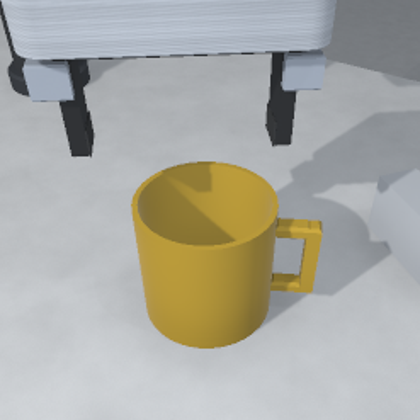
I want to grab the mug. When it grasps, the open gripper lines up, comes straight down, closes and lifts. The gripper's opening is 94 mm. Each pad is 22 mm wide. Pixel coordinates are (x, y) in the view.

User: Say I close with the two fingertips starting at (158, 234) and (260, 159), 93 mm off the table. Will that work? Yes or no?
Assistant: No
